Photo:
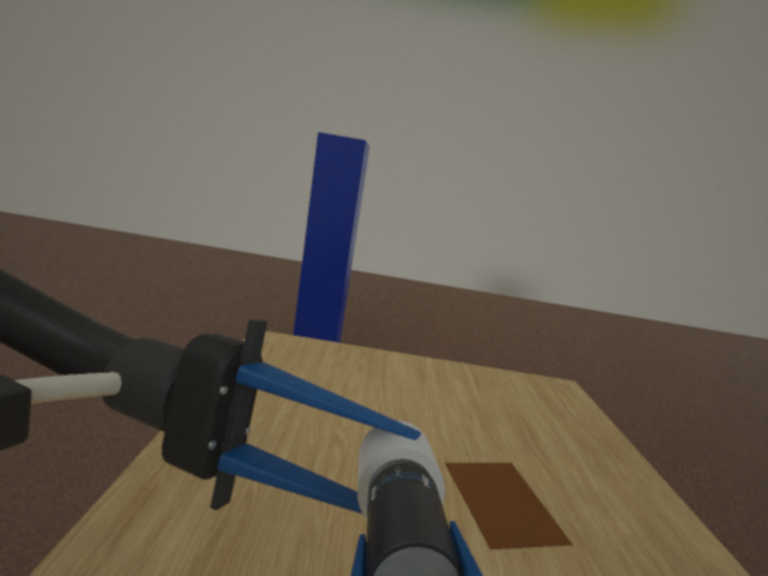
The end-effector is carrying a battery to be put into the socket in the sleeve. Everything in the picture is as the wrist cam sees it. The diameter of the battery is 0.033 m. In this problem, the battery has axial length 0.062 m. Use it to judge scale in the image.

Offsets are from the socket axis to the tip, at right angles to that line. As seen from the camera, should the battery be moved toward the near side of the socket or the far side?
far
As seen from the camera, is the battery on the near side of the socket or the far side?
near
